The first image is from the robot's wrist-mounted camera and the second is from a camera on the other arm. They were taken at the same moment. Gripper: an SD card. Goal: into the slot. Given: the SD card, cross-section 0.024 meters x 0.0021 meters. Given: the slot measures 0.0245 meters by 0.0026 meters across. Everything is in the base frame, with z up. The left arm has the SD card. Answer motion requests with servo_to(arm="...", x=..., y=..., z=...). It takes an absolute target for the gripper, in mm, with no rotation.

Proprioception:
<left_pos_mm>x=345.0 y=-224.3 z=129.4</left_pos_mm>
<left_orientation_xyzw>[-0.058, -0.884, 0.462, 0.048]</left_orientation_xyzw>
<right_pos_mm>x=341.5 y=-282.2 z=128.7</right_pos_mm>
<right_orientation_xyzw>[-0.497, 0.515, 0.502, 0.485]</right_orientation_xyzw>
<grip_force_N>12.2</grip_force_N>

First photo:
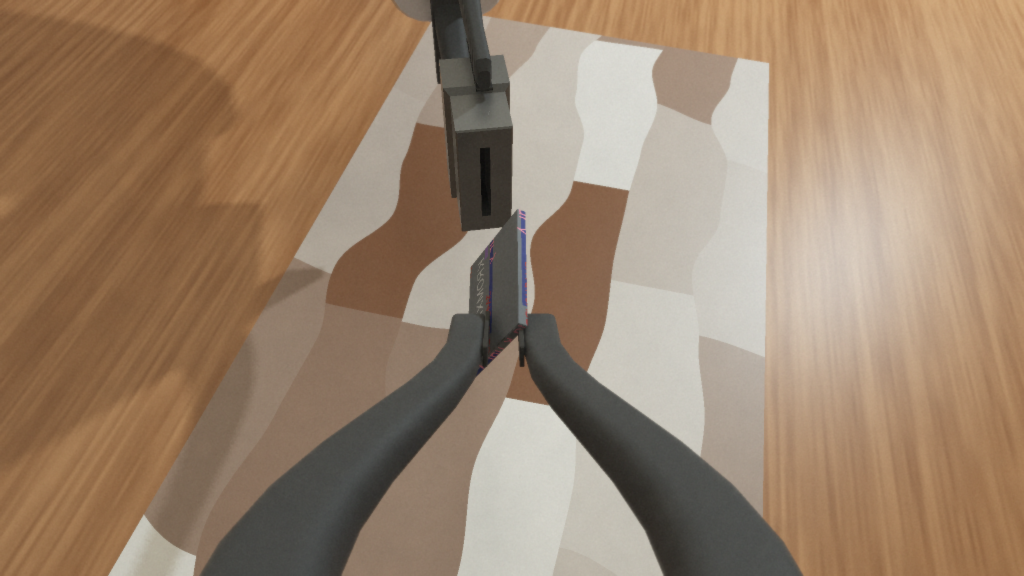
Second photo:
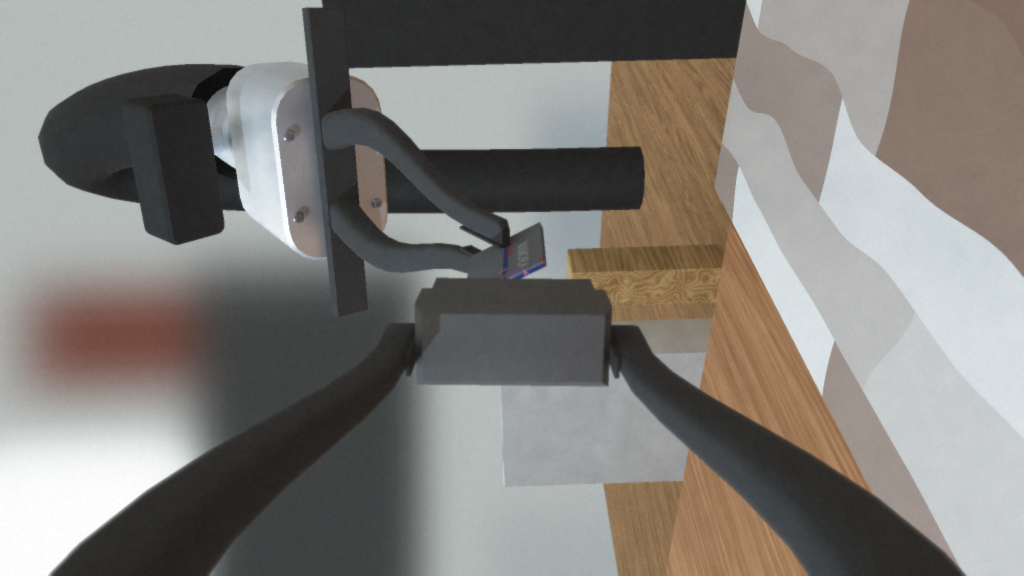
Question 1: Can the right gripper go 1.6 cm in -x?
servo_to(arm="right", x=325.5, y=-282.2, z=128.7)
